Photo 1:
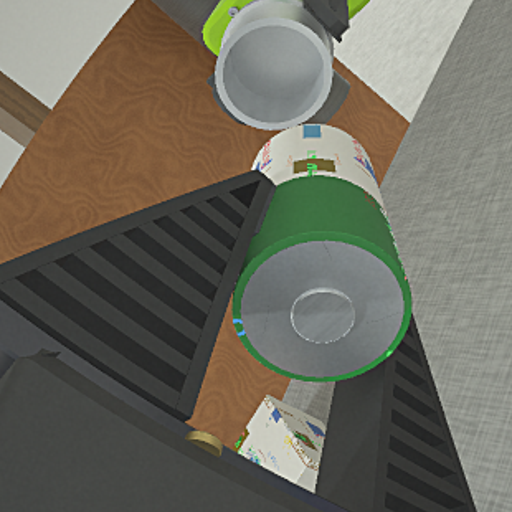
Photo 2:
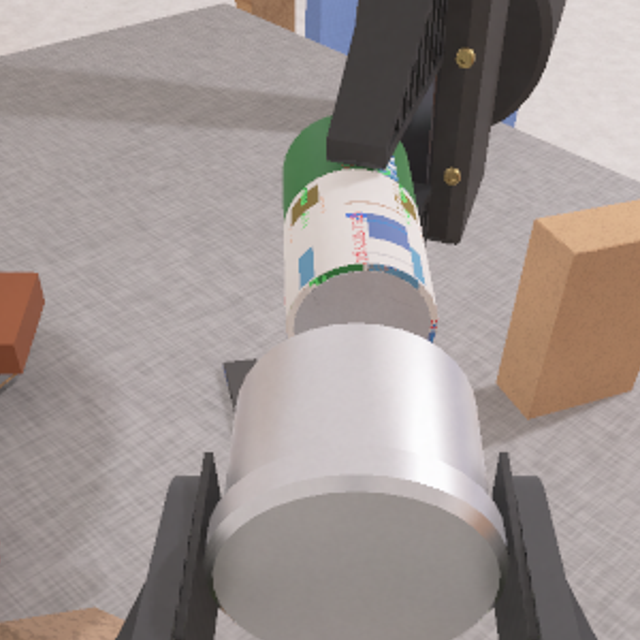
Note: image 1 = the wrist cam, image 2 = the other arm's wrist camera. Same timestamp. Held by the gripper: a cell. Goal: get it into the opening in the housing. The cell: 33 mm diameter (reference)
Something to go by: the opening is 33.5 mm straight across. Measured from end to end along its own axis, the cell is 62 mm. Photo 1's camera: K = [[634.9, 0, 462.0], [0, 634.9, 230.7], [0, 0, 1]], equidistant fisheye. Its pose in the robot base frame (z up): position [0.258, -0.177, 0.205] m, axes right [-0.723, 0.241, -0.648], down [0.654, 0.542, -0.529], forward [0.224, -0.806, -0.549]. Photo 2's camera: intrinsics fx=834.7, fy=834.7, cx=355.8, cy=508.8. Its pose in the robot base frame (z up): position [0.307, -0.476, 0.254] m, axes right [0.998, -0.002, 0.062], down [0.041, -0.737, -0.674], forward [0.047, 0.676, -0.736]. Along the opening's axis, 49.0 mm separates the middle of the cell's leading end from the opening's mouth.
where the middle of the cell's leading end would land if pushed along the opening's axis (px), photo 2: (363, 497)
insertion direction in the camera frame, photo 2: [0.00, 0.76, -0.66]
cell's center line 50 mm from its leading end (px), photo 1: (319, 281)

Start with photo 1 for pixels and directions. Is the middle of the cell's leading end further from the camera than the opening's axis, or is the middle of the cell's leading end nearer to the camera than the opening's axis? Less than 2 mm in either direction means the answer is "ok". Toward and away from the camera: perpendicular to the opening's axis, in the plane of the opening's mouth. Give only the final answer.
further

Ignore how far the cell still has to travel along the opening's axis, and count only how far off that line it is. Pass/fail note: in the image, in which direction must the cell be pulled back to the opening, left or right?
Left
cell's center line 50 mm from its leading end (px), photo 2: (348, 198)
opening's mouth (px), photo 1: (273, 75)
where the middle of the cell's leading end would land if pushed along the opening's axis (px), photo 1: (310, 114)
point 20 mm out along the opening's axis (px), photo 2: (356, 344)
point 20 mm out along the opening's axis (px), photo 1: (270, 96)
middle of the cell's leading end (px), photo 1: (312, 182)

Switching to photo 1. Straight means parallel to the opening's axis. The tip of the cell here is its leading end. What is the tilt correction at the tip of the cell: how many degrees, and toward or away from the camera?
5° toward the camera

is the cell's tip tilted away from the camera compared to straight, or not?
yes
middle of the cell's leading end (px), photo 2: (362, 328)
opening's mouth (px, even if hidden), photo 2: (356, 421)
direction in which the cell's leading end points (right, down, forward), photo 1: [-0.24, -0.45, 0.86]
